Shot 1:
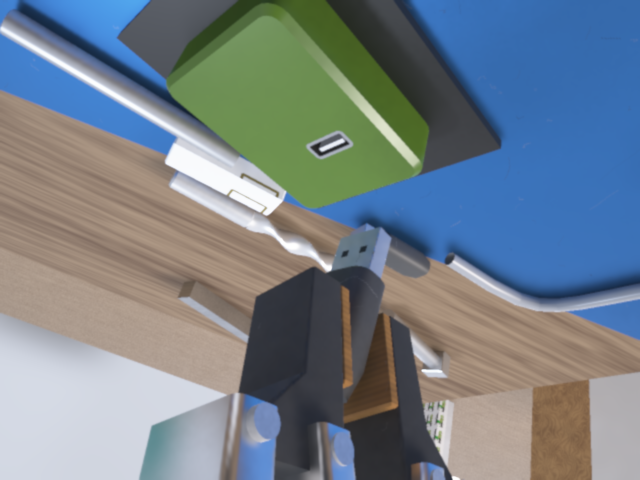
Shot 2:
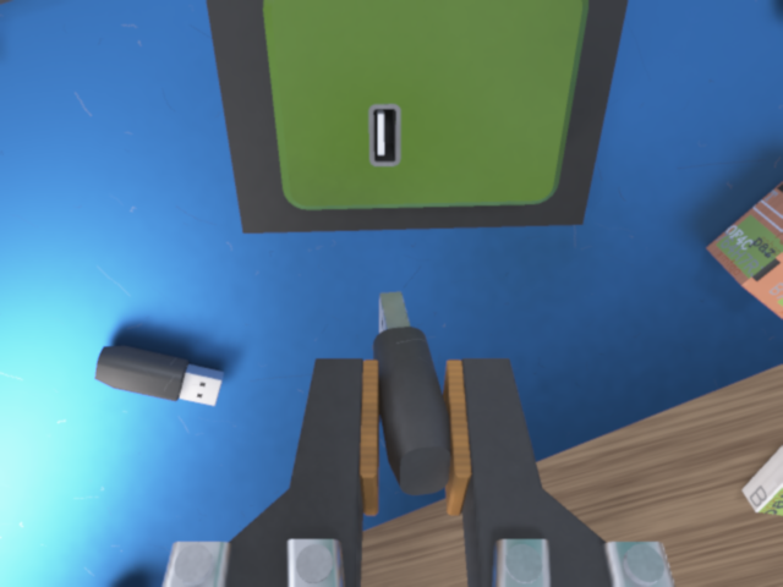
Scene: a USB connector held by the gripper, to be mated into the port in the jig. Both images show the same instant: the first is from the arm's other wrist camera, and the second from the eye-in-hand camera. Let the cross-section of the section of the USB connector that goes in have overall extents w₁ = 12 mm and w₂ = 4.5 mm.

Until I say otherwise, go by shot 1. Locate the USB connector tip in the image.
(365, 237)
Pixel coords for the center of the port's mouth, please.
(329, 145)
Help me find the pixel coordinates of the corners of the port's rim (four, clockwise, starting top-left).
(308, 146), (339, 132), (350, 143), (319, 156)
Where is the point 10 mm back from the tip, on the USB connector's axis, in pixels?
(355, 272)
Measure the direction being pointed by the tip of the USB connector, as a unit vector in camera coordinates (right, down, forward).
[0.28, -0.78, 0.56]
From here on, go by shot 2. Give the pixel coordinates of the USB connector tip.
(390, 315)
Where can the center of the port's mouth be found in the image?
(384, 136)
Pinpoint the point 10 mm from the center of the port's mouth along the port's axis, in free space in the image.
(386, 152)
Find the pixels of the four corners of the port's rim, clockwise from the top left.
(373, 109), (396, 108), (395, 161), (374, 162)
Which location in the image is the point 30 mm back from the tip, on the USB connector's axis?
(415, 429)
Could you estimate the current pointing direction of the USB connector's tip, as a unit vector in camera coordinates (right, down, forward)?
[-0.14, -0.58, 0.80]
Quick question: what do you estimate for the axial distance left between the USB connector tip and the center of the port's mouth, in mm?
38.6 mm
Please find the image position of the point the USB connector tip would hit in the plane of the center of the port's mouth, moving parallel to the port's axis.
(382, 225)
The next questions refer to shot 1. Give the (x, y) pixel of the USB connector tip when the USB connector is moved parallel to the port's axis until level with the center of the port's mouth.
(393, 119)
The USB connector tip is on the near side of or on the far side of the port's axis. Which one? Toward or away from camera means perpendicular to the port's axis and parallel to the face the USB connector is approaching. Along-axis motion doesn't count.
Near side
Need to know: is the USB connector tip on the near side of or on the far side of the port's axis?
Near side
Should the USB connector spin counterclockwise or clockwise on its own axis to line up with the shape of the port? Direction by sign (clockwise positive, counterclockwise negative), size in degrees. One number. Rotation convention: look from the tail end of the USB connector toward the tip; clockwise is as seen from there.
0
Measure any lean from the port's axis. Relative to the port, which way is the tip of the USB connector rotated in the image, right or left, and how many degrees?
Right, 3 degrees
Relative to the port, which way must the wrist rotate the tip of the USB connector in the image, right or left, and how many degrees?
Left, 3 degrees
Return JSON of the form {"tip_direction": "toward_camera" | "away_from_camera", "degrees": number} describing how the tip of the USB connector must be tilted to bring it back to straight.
{"tip_direction": "toward_camera", "degrees": 4}
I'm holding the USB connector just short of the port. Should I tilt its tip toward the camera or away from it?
Toward the camera.
